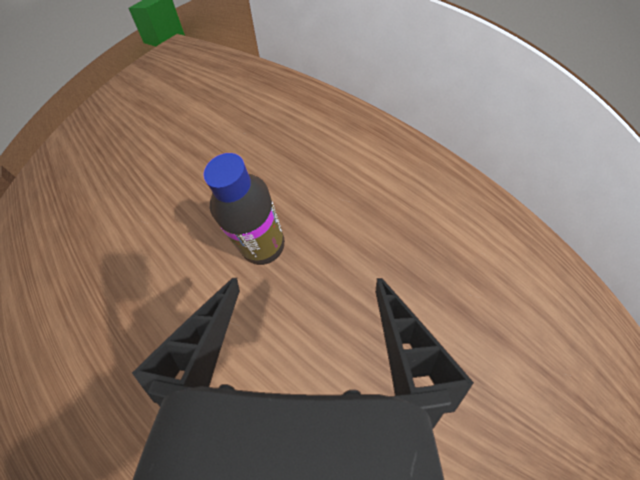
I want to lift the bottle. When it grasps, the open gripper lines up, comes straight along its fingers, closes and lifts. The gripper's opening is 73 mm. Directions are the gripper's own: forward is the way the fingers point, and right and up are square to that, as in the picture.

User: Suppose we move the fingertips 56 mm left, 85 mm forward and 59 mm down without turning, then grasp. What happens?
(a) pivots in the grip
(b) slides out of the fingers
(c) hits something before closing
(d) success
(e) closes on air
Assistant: e

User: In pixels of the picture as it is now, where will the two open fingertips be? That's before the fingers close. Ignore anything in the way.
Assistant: [215, 280] and [291, 282]

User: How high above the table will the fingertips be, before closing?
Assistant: 19 mm

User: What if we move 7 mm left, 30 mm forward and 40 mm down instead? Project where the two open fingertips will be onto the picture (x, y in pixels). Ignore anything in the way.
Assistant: [249, 305] and [353, 306]

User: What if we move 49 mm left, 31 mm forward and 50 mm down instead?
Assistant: [201, 311] and [294, 316]

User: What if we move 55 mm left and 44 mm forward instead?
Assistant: [184, 245] and [282, 245]

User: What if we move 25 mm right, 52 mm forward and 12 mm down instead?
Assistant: [295, 255] and [397, 255]
